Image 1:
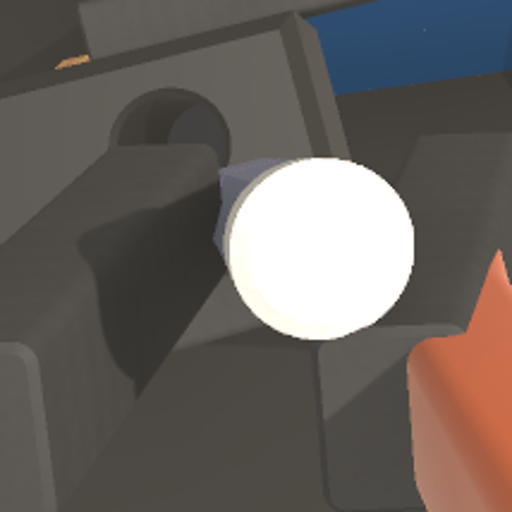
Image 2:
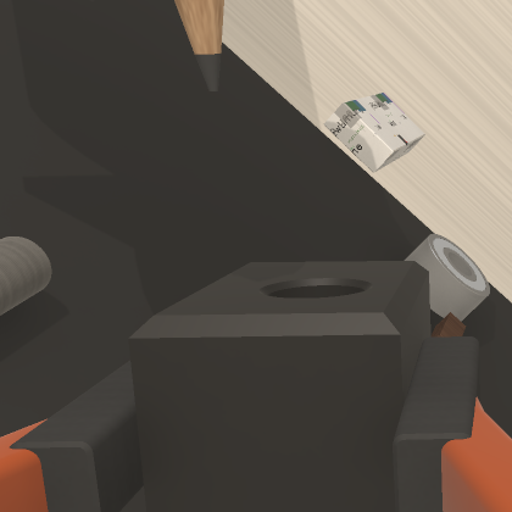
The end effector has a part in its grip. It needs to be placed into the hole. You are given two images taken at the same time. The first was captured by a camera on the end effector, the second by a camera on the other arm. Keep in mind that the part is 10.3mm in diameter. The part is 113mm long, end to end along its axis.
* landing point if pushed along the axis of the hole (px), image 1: (264, 191)
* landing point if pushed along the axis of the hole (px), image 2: (230, 302)
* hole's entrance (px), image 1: (170, 146)
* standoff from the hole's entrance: 27.2 mm
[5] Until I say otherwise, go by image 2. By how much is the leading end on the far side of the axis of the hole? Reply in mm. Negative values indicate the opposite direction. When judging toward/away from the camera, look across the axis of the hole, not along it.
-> -7.7
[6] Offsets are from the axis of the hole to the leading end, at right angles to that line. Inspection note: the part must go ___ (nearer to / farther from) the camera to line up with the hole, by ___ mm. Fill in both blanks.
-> Farther from, 7.7 mm
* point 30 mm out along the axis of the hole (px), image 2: (304, 73)
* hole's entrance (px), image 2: (316, 287)
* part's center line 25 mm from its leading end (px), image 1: (251, 205)
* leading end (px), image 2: (213, 91)
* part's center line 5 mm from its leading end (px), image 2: (207, 49)
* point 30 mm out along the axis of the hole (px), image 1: (129, 148)
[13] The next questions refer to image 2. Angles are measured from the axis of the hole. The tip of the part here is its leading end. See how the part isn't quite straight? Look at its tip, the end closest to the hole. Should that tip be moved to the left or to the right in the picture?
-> Left
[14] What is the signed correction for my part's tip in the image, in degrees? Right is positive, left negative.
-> -3.8°
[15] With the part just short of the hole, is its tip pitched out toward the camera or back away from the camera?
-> Back away from the camera
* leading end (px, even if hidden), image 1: (241, 199)
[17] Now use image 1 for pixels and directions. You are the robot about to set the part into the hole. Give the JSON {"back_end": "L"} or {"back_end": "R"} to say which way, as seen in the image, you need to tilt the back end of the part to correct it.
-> {"back_end": "L"}
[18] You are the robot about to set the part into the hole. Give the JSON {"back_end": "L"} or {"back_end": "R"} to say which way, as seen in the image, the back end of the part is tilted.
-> {"back_end": "R"}
